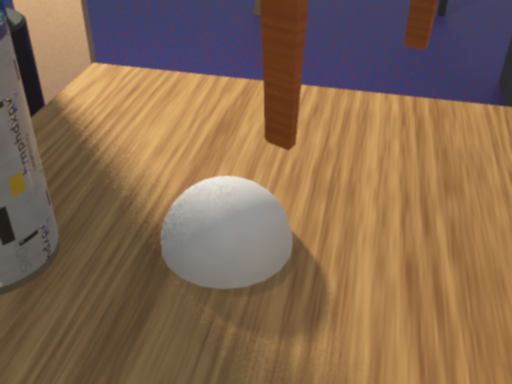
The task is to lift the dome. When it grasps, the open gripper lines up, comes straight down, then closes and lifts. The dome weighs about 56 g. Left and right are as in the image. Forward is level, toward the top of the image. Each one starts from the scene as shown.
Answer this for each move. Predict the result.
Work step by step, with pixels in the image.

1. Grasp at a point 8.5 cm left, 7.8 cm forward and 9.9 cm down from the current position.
Open fingertips: (101, 230) and (220, 152)
Their height above the table: 1.7 cm
Way in: clear.
Between the pads: nothing. They close 0.8 cm to the side of it.
Answer: The fingers miss it, and close on air.

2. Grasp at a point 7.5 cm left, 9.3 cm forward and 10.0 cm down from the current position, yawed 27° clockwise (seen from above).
Open fingertips: (106, 194) and (259, 154)
Their height above the table: 1.6 cm
Way in: clear.
Between the pads: nothing. They close 1.3 cm to the side of it.
Answer: The fingers miss it, and close on air.
